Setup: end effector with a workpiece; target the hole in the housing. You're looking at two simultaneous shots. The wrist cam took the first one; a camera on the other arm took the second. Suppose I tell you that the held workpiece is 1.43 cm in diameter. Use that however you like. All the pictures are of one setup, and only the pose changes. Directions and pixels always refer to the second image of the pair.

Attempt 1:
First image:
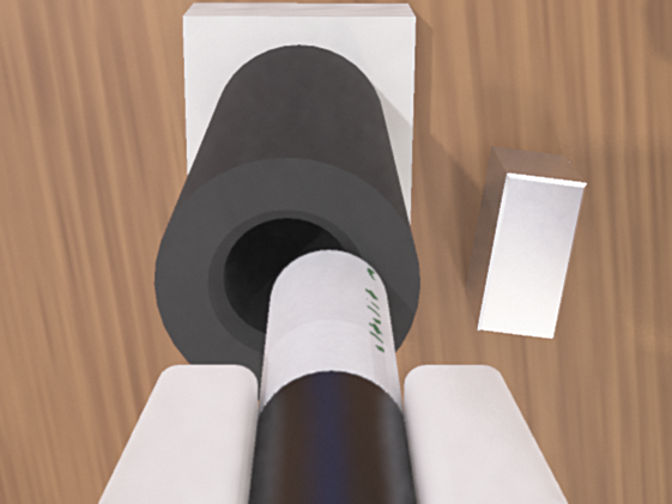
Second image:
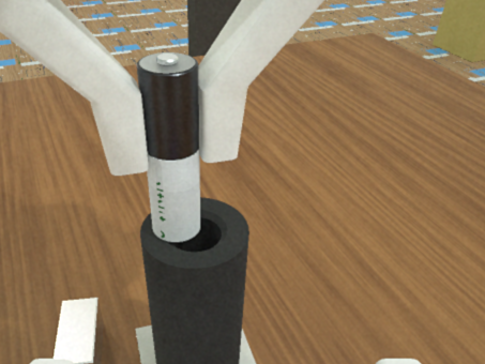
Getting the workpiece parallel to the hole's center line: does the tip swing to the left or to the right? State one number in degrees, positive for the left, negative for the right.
0
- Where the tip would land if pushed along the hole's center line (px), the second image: [176, 227]

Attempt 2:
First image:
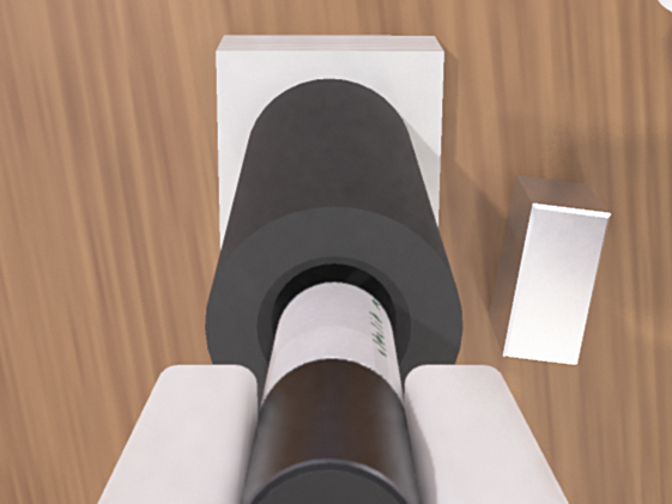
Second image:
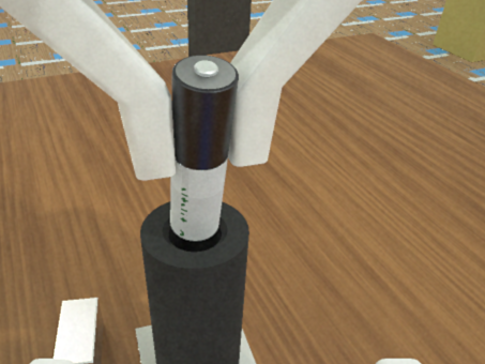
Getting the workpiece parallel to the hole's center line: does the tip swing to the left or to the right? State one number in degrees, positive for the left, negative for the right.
-4
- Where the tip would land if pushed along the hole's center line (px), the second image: [194, 229]

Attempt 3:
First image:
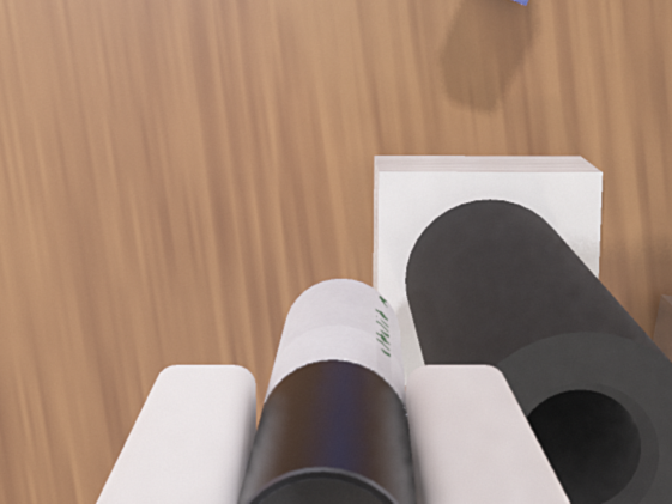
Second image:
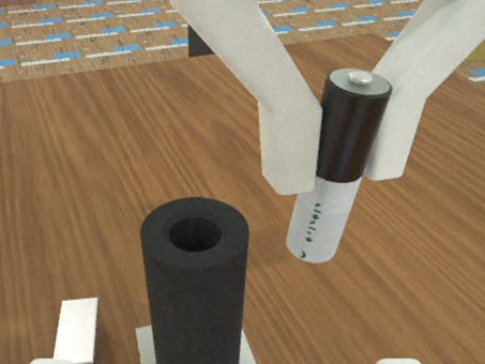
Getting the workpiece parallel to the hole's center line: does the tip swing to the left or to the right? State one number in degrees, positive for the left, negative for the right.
-4
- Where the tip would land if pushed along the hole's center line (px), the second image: [310, 247]

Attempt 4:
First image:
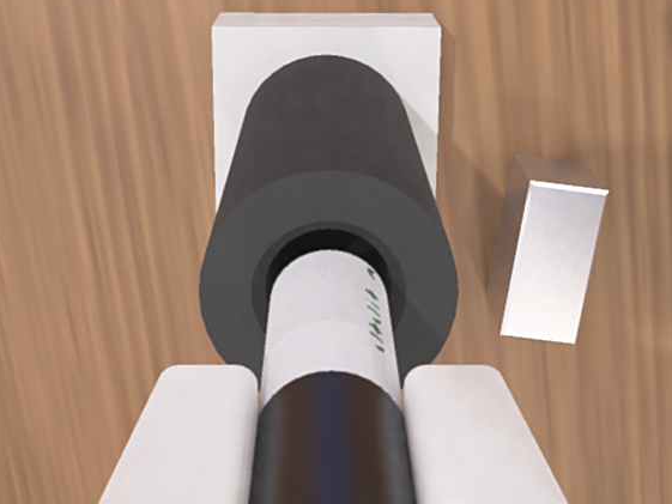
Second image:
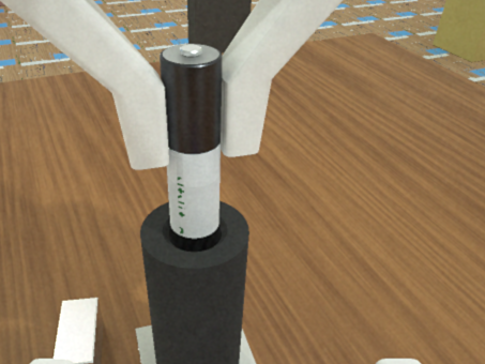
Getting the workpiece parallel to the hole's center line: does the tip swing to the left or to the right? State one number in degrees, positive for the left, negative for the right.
0
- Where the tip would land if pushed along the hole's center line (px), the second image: [194, 229]

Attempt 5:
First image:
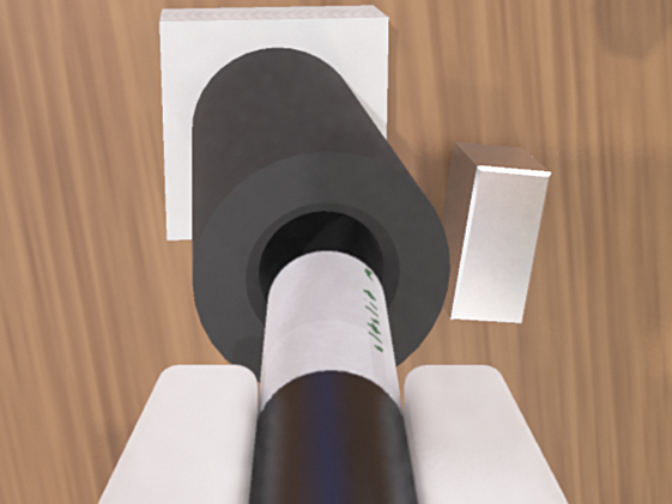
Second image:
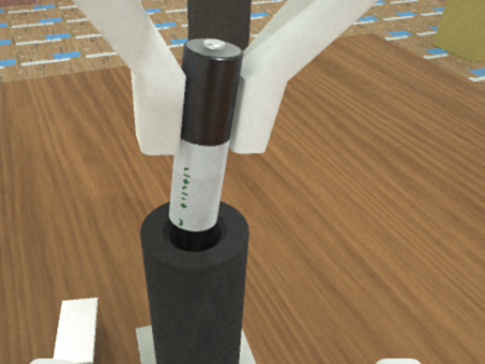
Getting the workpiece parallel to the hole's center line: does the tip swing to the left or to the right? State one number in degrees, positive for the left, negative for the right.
-7
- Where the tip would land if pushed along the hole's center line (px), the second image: [193, 224]

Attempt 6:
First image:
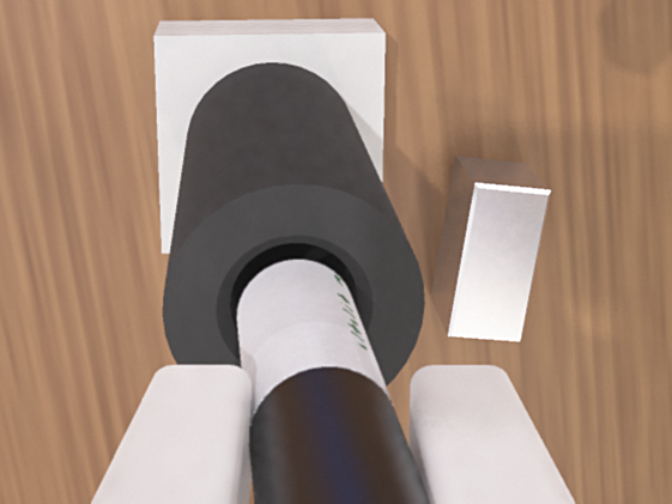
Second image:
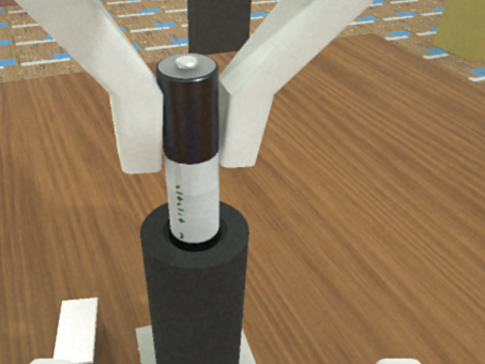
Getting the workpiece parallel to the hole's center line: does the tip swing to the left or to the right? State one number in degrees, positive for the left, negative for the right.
1
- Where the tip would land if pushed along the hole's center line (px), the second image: [194, 229]
